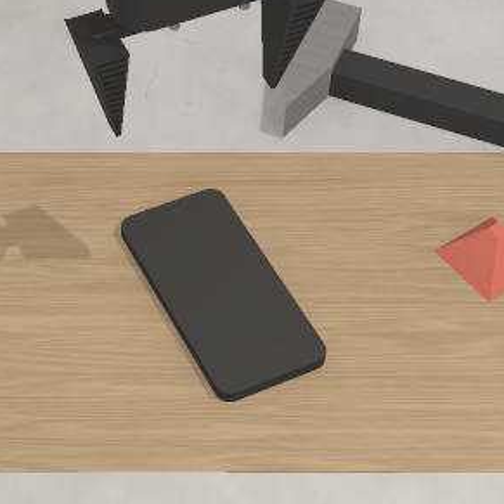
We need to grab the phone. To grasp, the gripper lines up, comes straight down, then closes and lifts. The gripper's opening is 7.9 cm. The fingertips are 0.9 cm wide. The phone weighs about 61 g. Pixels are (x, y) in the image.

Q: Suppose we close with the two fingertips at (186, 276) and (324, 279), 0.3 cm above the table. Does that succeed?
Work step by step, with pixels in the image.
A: Way in: a finger hits the phone at (186, 277).
Answer: No.
